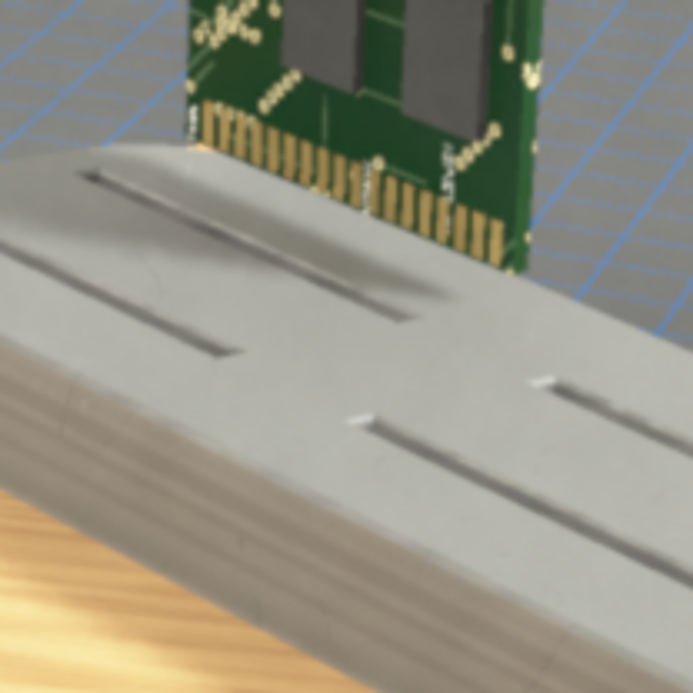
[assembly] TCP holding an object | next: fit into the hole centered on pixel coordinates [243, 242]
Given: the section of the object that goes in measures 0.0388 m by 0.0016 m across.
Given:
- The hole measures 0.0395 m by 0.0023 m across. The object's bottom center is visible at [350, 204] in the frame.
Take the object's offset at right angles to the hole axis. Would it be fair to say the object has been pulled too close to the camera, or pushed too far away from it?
pushed
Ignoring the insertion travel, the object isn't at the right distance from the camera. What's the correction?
Bring it closer to the camera.
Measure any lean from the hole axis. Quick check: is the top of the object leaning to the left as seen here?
Yes.
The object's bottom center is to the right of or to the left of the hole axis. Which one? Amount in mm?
8 mm right
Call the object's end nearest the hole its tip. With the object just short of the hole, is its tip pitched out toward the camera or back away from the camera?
Back away from the camera
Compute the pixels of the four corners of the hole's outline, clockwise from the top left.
[77, 173], [98, 169], [420, 316], [398, 320]
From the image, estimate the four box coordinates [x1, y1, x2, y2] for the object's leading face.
[185, 135, 526, 277]
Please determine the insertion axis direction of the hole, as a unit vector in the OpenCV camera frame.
[-0.06, 0.89, 0.45]
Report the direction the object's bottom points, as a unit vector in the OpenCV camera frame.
[0.01, 0.87, 0.49]
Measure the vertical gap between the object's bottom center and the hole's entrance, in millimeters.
3
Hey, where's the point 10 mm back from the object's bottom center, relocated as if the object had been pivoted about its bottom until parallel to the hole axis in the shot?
[364, 82]
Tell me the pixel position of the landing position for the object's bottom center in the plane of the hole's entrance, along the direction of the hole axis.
[347, 236]
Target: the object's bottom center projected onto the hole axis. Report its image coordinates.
[246, 209]
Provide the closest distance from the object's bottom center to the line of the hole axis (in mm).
9
